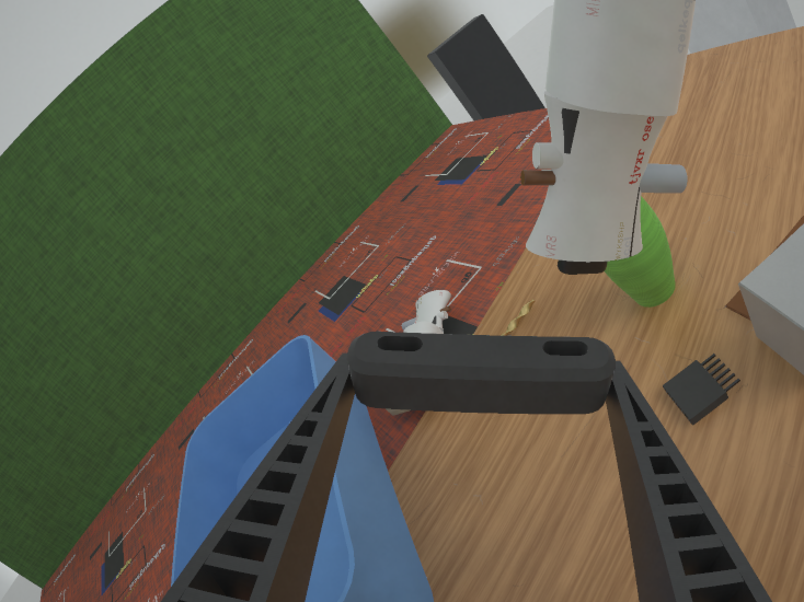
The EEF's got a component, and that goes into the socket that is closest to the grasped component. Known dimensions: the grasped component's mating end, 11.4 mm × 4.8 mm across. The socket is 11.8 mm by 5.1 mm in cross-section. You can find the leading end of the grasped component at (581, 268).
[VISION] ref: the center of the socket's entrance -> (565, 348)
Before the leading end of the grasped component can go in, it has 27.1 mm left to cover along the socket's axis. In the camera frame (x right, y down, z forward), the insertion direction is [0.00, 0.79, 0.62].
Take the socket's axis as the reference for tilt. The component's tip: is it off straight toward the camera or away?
Toward, by 7°.

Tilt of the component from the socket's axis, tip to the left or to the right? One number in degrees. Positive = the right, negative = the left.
-1

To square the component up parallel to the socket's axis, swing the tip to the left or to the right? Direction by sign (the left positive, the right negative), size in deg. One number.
-1

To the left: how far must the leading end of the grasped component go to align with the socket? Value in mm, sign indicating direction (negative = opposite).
0.4

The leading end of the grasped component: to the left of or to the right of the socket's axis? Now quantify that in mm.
0.4 mm right

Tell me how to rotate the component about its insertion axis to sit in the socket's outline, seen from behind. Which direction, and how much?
Clockwise, 12 degrees

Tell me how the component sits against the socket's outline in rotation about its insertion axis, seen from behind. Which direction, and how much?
Counterclockwise, 12 degrees

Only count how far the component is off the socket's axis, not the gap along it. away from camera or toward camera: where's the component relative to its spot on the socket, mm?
toward camera, 1.5 mm

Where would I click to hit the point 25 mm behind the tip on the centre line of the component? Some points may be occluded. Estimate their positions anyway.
(601, 161)

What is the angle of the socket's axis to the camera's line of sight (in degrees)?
44

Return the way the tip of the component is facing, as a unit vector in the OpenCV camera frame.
[-0.06, 0.85, 0.52]

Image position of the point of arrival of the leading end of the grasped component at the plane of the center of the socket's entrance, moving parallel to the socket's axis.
(566, 352)
